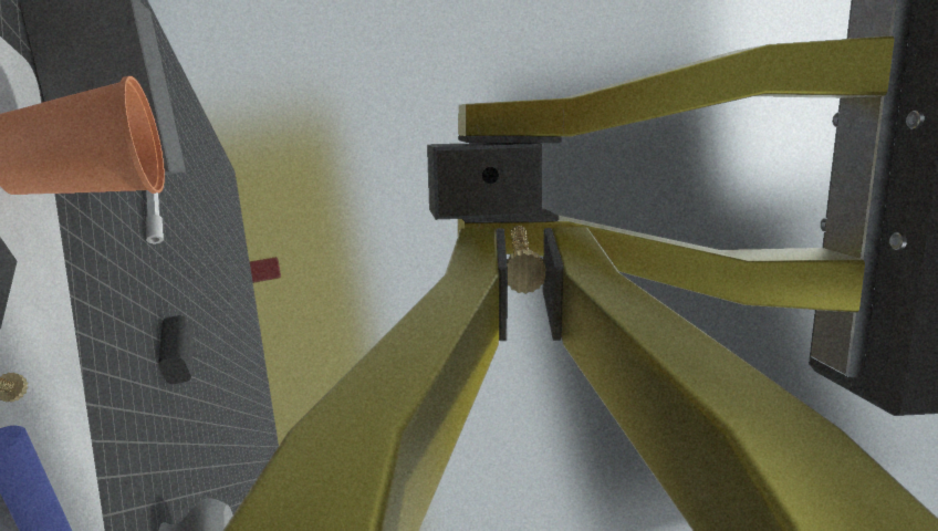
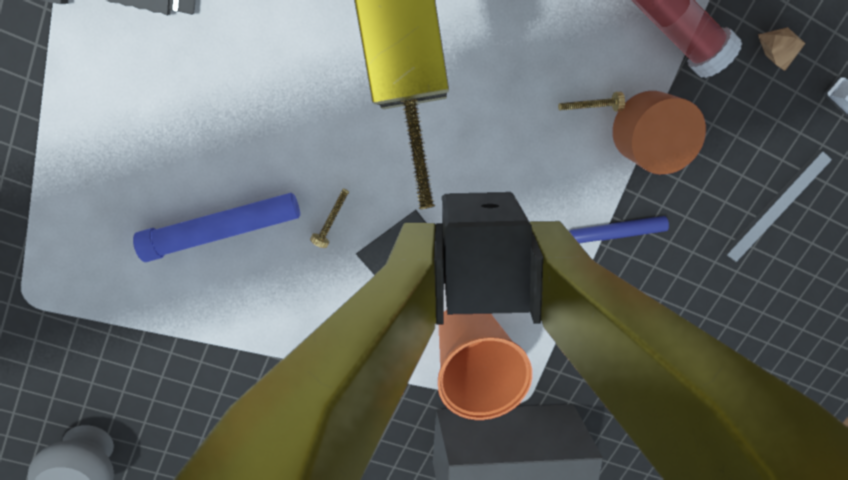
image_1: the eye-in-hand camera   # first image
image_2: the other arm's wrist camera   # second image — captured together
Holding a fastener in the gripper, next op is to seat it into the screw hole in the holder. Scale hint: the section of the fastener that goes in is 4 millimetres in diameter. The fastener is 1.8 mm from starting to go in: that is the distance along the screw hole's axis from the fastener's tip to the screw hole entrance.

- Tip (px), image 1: (518, 232)
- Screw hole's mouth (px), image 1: (490, 175)
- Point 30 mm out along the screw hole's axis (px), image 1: (513, 186)
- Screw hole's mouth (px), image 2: (490, 205)
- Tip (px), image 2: (427, 207)
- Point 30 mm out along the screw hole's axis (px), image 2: (490, 76)
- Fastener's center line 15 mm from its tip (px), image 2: (416, 142)
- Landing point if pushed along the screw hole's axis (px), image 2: (427, 215)
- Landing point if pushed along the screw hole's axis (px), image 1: (517, 231)

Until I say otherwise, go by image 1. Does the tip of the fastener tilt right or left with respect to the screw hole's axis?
Right

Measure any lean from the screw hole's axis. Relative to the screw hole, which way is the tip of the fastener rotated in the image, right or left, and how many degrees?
Right, 9 degrees

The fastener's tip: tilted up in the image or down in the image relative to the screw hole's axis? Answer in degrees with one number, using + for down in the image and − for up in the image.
-8

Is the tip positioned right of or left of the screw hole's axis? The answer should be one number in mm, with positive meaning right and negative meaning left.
7.3

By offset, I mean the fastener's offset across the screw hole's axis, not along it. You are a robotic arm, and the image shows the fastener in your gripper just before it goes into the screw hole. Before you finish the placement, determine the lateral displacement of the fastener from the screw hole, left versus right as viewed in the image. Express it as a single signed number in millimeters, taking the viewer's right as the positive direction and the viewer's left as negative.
+7.3 mm

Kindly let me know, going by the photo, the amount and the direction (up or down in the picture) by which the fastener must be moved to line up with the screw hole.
Up, 14.9 mm

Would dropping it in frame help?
No

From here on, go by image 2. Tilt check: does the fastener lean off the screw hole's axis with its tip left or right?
Right

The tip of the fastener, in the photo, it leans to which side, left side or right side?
right

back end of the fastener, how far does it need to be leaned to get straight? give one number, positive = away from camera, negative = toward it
-9°

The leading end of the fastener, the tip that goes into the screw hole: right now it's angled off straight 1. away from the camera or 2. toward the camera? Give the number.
2
